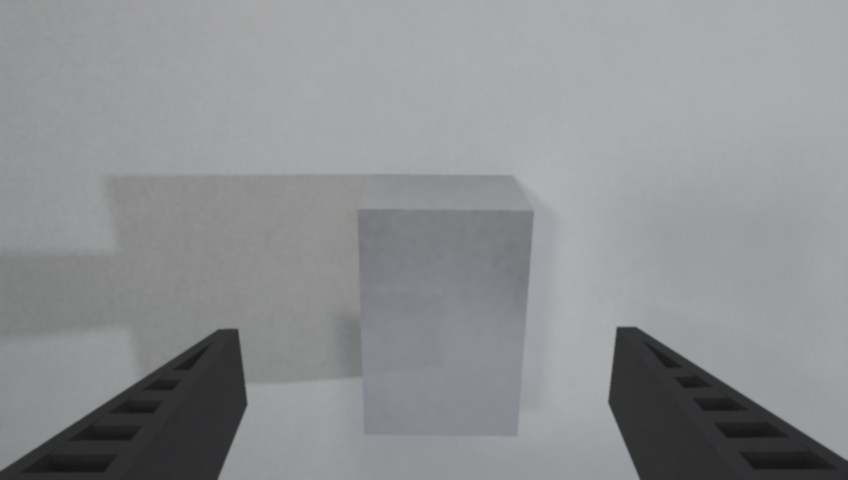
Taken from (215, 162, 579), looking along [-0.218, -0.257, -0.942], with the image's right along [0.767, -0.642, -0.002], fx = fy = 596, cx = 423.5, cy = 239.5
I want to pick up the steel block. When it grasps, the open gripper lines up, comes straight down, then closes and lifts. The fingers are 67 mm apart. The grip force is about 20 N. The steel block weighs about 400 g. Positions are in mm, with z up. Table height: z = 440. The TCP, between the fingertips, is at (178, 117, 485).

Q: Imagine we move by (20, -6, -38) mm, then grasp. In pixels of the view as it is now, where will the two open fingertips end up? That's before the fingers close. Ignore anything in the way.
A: (366, 249) and (650, 247)

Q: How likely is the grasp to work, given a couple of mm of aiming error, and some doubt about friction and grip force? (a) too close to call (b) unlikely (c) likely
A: a

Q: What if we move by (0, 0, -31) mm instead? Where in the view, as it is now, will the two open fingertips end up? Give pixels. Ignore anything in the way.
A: (282, 294) and (572, 292)

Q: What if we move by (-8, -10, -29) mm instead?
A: (284, 348) and (569, 347)

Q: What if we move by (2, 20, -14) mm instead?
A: (196, 253) and (540, 251)
